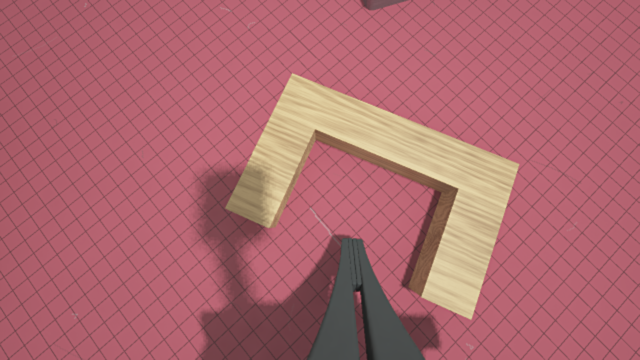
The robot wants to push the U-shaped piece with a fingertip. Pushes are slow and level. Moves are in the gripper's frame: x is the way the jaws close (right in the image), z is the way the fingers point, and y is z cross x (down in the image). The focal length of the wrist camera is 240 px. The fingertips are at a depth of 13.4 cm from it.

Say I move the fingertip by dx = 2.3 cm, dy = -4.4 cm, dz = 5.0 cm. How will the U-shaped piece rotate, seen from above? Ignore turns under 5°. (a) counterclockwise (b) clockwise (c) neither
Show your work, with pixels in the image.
The push goes from (351, 241) to (388, 128).
In the image, it goes mostly up.
The center of mass is at (376, 172).
The push's line passes through the center of mass.
Pushing up, through the center of mass, slides it with almost no turn.
Answer: c
